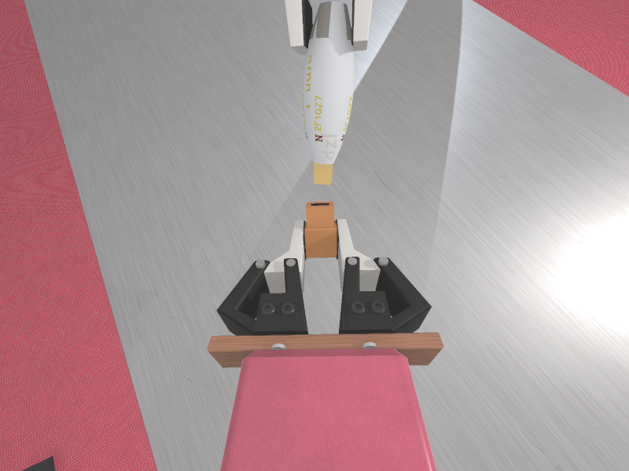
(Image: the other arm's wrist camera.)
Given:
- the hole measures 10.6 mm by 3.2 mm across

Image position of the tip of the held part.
(322, 183)
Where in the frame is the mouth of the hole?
(320, 204)
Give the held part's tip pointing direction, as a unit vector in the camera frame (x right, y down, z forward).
[-0.04, 0.85, 0.53]
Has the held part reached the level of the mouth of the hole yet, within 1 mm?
no
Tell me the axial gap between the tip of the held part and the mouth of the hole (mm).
12 mm
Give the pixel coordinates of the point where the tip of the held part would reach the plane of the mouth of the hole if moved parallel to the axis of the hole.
(322, 204)
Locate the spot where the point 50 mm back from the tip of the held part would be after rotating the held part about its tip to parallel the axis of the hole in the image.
(319, 72)
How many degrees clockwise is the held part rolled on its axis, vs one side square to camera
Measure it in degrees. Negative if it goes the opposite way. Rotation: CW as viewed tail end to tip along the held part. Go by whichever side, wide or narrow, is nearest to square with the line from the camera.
7
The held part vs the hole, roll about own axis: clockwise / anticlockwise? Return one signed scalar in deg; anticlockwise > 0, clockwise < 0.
-9
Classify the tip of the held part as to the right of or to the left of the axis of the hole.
right
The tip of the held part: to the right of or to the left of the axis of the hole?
right
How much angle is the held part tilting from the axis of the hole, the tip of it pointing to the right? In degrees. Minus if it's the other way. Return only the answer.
-5
